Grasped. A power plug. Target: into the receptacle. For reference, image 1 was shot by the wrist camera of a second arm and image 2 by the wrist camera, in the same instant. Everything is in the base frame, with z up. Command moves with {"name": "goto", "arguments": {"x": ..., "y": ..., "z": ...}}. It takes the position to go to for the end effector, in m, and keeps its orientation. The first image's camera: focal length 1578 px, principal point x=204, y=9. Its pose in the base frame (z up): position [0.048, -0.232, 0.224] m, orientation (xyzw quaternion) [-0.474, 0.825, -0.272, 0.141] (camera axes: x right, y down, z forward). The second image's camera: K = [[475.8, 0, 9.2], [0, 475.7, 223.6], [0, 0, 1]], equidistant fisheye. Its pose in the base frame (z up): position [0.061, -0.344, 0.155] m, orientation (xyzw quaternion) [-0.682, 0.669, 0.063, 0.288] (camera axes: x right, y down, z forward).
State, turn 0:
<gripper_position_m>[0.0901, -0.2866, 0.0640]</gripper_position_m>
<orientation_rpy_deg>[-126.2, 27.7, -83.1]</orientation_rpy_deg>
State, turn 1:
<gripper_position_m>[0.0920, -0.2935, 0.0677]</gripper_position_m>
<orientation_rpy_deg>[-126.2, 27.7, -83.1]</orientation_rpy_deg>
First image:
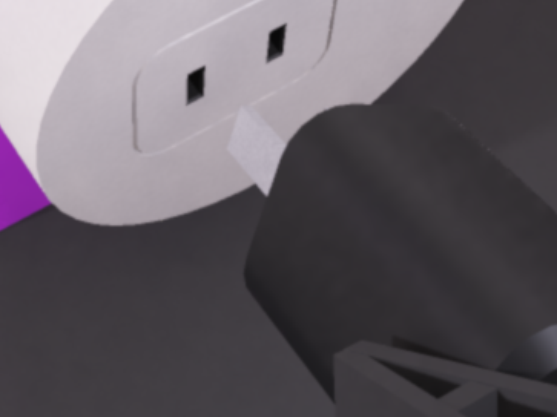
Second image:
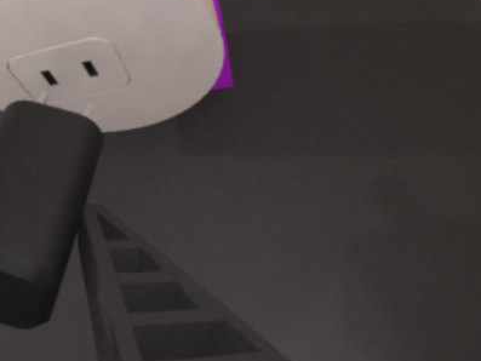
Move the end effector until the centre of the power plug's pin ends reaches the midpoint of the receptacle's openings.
{"name": "goto", "arguments": {"x": 0.1032, "y": -0.2938, "z": 0.0672}}

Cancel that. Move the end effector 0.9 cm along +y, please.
{"name": "goto", "arguments": {"x": 0.0920, "y": -0.2845, "z": 0.0677}}

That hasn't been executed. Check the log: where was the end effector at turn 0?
[0.0901, -0.2866, 0.0640]
